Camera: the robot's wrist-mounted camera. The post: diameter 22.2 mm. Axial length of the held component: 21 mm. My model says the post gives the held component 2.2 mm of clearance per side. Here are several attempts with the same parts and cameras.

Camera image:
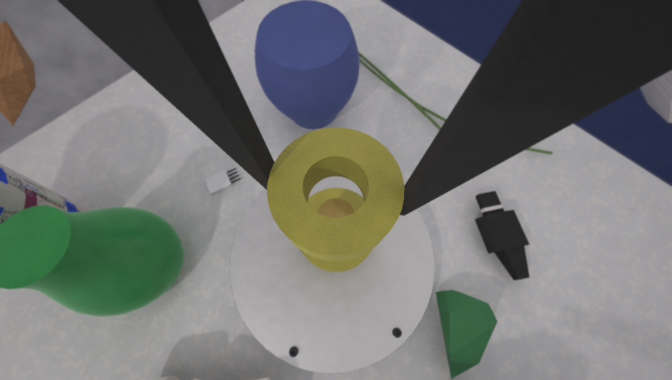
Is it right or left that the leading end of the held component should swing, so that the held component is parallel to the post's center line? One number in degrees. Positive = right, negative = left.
0
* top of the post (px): (336, 216)

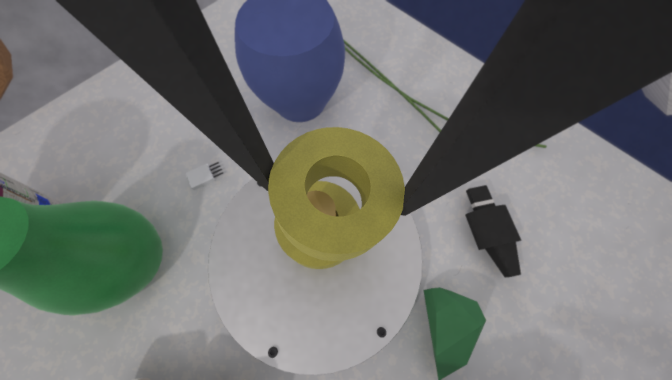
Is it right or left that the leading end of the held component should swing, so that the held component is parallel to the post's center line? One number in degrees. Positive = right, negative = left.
5
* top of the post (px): (315, 209)

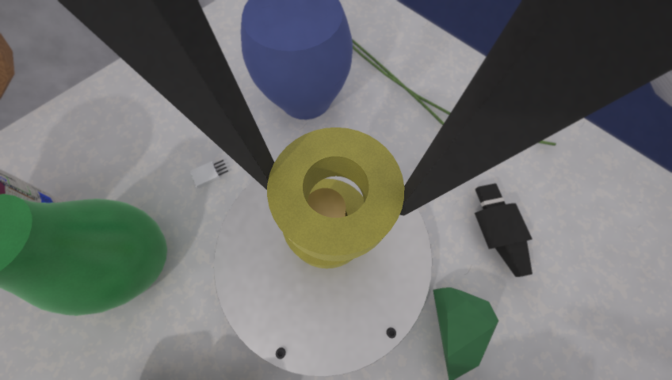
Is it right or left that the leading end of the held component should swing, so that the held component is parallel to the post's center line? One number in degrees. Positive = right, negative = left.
0
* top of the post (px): (324, 207)

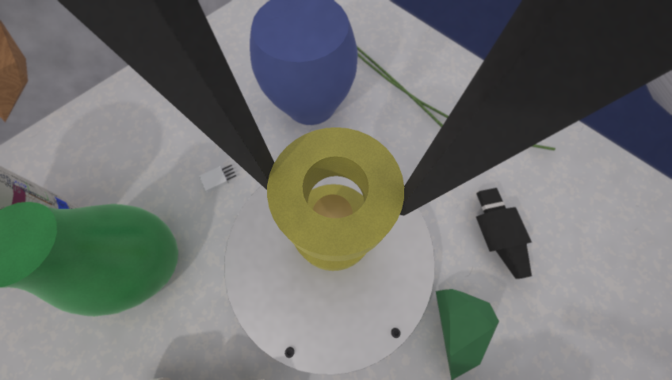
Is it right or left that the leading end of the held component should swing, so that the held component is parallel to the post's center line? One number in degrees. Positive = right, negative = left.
0
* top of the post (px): (332, 213)
